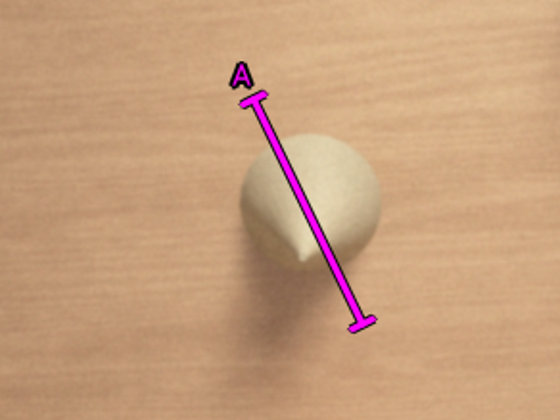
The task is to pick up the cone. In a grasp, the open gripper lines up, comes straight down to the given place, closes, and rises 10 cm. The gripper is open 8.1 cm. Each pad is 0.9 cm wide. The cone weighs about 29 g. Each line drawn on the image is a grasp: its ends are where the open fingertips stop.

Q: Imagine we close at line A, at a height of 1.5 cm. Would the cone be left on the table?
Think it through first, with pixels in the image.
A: Open fingertips: (253, 99) and (362, 324)
Way in: clear.
The fingers overlap it by 3.7 cm from their tips.
Width at the pads: 3.3 cm
Once gripped, the pads press on it about 25° from head-on.
Weight: about 29 g
Center of mass: (309, 216), 0.1 cm horizontally from the middle of where it's gripped
The pads can hold that.
Answer: No
